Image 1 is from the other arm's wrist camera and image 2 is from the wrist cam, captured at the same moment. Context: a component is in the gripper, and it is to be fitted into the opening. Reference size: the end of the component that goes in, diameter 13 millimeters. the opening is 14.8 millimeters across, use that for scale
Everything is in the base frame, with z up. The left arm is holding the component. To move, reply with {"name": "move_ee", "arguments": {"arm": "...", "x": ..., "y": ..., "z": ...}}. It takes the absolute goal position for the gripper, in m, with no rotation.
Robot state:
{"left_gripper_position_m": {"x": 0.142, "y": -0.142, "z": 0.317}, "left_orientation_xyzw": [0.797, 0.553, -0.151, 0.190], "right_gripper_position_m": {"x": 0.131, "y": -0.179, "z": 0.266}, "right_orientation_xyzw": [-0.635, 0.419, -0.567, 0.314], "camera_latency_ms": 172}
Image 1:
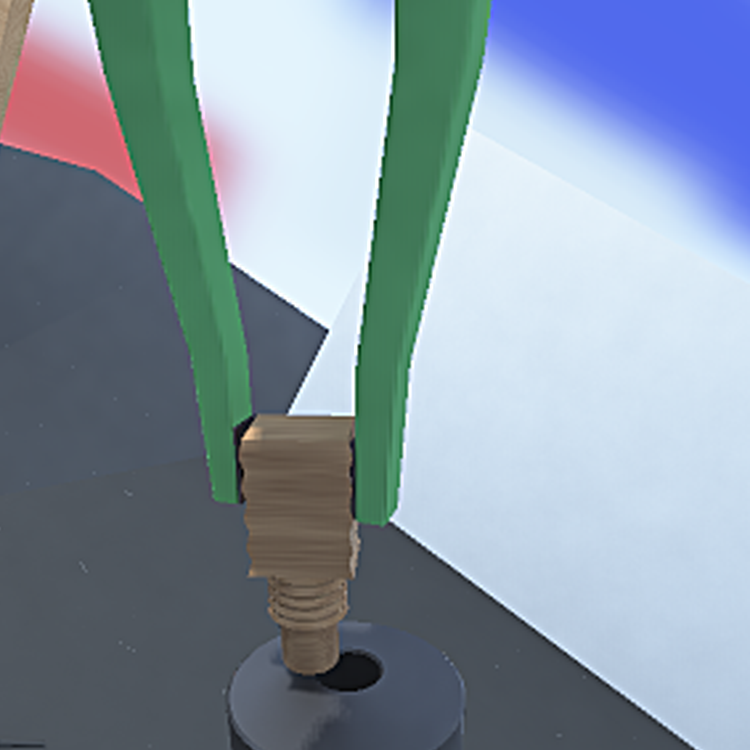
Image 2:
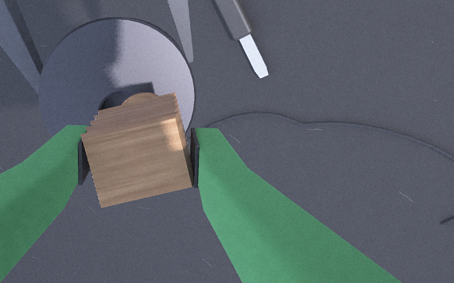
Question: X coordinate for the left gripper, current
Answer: 0.142 m
